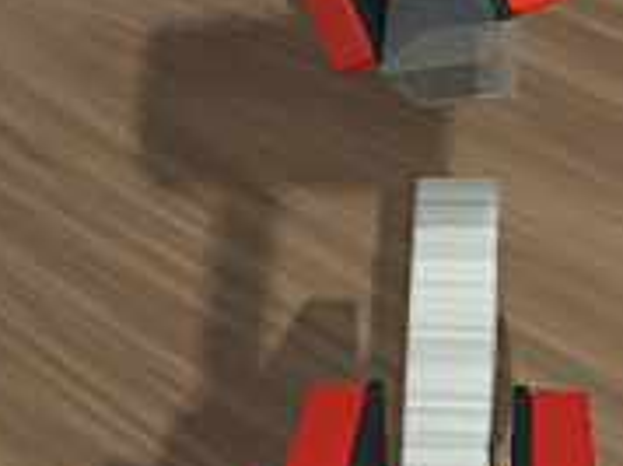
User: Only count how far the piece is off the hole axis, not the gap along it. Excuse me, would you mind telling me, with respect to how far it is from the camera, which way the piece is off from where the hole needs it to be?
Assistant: Too near the camera

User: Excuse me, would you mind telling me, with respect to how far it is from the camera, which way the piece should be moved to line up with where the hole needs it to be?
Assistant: Farther from the camera

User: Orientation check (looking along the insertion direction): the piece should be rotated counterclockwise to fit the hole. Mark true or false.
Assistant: True

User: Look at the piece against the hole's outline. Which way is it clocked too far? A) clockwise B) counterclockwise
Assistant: A

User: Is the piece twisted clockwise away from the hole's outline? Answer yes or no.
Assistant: Yes

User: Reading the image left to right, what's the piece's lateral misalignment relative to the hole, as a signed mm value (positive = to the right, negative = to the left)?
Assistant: +2 mm

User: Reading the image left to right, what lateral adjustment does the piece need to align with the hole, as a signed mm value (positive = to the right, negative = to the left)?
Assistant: -2 mm

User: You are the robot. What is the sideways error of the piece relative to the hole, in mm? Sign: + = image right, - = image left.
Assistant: +2 mm
